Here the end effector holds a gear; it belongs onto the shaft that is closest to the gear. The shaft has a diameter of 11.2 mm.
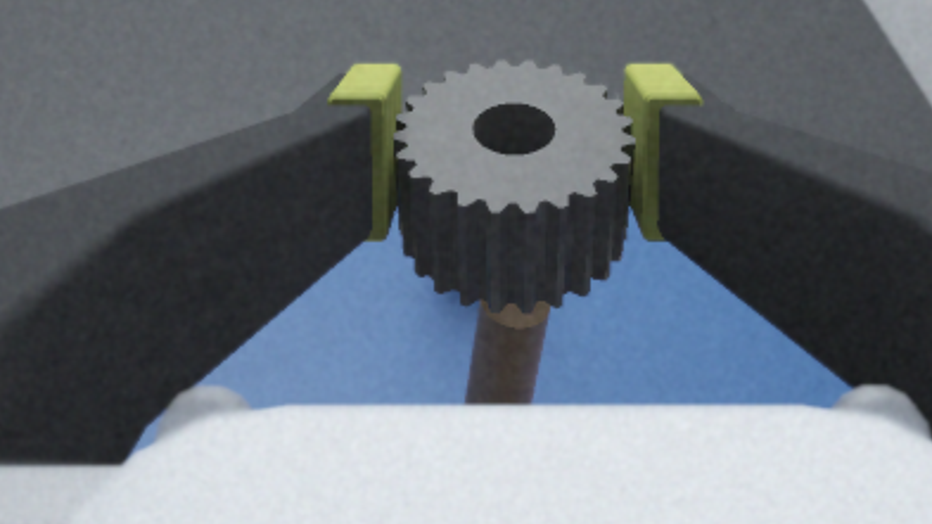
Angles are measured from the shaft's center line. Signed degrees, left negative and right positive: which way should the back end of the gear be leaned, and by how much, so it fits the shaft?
+6°

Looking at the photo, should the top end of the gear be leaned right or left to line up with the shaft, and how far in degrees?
Right, 6°

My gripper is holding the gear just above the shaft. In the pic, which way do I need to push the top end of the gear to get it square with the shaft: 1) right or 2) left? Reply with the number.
1

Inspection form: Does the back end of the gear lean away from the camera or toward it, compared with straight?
The back end leans 4° toward the camera.

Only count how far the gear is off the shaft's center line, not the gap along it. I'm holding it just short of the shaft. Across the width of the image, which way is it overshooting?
To the left.
